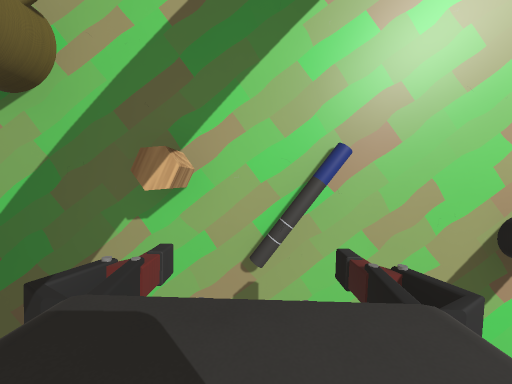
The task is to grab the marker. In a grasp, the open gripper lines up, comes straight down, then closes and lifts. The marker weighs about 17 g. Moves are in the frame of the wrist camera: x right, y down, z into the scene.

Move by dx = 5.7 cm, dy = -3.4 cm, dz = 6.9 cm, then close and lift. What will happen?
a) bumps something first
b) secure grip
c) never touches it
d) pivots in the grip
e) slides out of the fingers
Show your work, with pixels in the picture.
Open fingertips: [258, 202] and [368, 206]
Their height above the table: 0.4 cm
Way in: clear.
The fingers overlap it by 1.2 cm from their tips.
Width at the pads: 2.8 cm
Once gripped, the pads press on it head-on.
Weight: about 17 g
Center of mass: [300, 205], 0.1 cm horizontally from the middle of where it's gripped
The pads can hold that.
Answer: b
